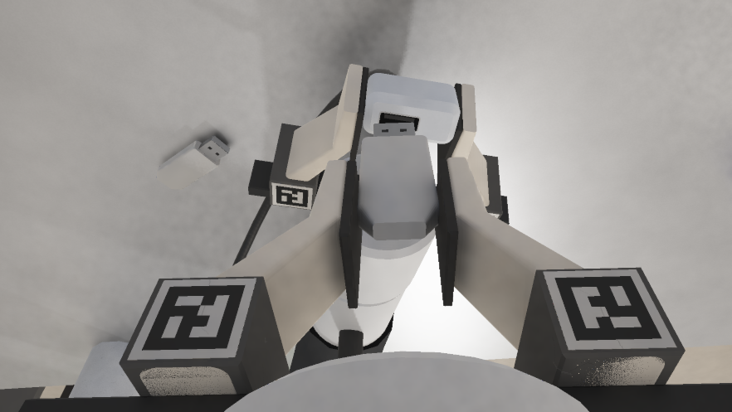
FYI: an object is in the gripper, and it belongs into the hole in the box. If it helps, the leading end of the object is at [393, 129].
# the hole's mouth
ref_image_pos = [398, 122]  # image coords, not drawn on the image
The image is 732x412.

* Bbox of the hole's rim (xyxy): [378, 112, 419, 131]
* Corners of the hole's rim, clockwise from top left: [380, 112], [419, 118], [416, 131], [378, 125]
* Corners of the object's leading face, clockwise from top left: [373, 123], [413, 122], [413, 135], [374, 137]
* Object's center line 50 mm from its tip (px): [399, 224]
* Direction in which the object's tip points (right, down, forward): [-0.03, -0.56, 0.83]
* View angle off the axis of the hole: 29 deg
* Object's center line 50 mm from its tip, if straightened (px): [395, 242]
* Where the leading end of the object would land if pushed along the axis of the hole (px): [393, 116]

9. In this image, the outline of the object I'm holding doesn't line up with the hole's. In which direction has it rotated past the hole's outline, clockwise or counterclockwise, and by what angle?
Counterclockwise, 11°.

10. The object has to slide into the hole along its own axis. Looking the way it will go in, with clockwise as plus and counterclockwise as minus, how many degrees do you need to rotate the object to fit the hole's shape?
+11°

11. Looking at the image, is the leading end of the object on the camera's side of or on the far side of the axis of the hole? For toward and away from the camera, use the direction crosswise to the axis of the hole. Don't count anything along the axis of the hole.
Camera's side

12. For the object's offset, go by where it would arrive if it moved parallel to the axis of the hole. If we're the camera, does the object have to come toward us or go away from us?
away from us

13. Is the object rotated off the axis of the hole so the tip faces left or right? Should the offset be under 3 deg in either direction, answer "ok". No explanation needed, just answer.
ok

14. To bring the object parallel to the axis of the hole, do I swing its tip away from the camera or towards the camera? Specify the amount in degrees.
Towards, 6 deg

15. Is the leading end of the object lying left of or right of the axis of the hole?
Left

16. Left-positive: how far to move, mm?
-1.6 mm
